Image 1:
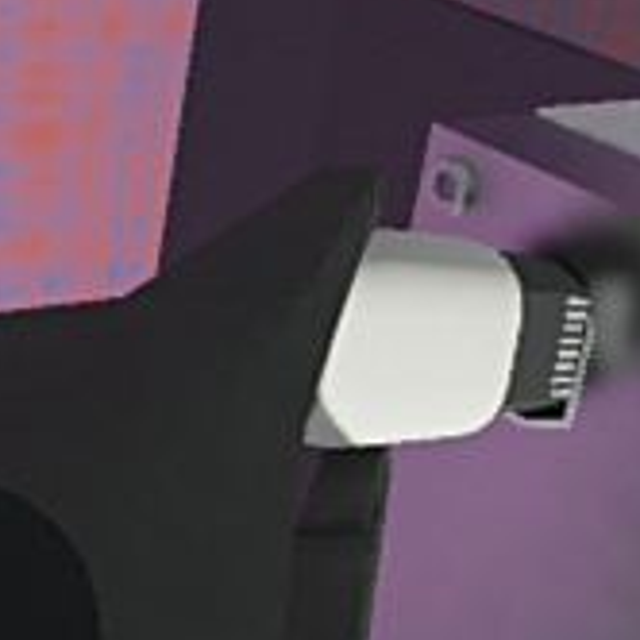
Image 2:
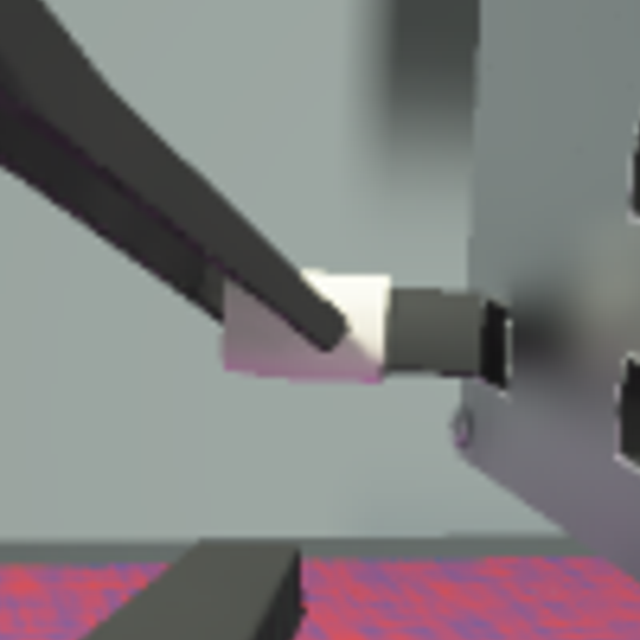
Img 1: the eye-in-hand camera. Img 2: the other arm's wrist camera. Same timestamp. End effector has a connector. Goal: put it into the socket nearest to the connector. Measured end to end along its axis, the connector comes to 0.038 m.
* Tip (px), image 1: (534, 333)
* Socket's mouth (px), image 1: (531, 348)
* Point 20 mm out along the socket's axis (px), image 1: (400, 391)
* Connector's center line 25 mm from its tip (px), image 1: (376, 333)
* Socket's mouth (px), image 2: (495, 344)
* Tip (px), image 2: (480, 334)
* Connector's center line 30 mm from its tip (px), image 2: (278, 325)
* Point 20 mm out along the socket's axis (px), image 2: (363, 341)
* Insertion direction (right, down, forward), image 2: [0.94, 0.01, 0.35]
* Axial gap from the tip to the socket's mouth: 1.8 mm
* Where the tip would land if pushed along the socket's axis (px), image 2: (491, 335)
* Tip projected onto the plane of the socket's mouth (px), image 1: (544, 330)
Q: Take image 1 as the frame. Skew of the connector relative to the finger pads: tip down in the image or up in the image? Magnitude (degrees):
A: Down, 19 degrees
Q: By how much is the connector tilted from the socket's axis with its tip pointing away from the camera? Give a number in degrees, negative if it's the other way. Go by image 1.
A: 7
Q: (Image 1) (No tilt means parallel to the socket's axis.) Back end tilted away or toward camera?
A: toward
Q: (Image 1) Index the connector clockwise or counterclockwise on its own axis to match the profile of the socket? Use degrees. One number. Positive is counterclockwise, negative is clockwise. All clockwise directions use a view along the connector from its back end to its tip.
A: -11
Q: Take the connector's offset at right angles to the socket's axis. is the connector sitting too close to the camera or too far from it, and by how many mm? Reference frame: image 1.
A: too close to the camera, 2.5 mm
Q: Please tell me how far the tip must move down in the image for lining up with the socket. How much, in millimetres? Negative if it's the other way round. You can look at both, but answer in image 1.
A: 1.4
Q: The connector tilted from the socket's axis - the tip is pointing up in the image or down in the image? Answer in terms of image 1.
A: Down
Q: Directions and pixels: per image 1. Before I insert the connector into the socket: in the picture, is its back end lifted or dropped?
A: Lifted
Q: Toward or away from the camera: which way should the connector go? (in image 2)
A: Toward the camera
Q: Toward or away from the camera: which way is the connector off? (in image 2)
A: Away from the camera
